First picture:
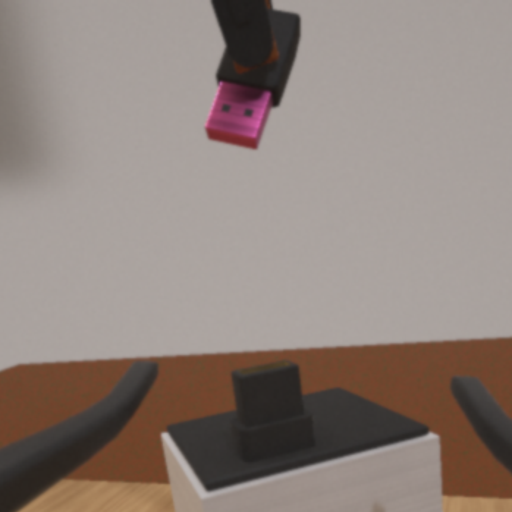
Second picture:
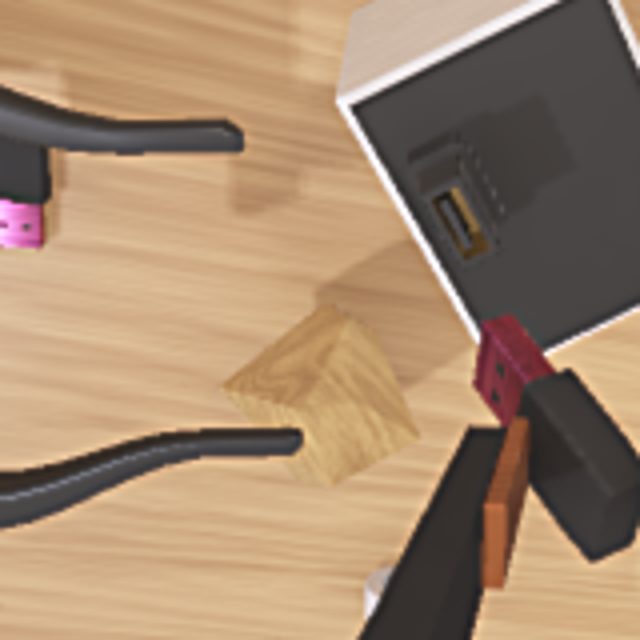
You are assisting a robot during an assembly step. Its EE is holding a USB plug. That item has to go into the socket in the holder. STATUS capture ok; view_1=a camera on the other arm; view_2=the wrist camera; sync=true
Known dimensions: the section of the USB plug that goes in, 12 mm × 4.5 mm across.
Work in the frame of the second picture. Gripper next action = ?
Tilt the USB plug's back end 23° left and 26° towards the camera, pivoting on its tip. Turn it 28° counterclockwise, as seen from its back end. Move the USB plug 1 mm left and 1 mm away from the camera. Then guide it straight in.
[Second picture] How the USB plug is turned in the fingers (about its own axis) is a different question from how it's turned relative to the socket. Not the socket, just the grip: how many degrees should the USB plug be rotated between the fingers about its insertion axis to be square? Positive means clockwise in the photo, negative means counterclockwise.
-12°
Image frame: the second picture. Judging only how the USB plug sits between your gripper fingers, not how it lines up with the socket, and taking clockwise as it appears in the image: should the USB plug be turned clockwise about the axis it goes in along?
No
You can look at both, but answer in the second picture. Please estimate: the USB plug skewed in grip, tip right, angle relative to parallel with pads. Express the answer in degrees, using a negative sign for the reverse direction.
-36
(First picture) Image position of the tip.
[230, 139]
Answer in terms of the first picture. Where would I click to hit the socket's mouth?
[264, 367]
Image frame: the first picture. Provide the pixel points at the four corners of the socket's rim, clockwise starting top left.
[237, 370], [284, 361], [291, 364], [243, 374]
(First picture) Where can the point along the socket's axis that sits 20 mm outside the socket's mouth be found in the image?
[254, 286]
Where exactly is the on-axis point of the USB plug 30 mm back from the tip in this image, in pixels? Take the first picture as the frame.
[270, 24]
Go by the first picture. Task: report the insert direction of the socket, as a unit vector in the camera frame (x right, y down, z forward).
[0.13, 0.95, 0.27]
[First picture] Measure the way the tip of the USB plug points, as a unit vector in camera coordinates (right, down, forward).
[-0.31, 0.94, -0.13]
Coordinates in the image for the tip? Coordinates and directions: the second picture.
[490, 349]
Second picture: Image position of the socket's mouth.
[461, 224]
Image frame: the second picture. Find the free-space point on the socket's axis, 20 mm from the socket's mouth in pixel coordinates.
[467, 267]
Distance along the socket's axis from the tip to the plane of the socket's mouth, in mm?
53 mm
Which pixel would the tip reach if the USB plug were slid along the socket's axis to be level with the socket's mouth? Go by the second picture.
[468, 217]
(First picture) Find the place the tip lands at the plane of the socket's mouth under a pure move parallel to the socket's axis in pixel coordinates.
[260, 366]
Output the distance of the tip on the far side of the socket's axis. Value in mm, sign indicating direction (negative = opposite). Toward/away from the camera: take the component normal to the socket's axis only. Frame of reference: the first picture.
1
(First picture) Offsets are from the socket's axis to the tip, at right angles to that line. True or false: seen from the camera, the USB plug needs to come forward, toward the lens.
True
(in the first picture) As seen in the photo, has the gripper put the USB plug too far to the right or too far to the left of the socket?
It has put it too far to the left.
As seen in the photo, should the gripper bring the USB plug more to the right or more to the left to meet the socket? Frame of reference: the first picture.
It should bring it more to the right.
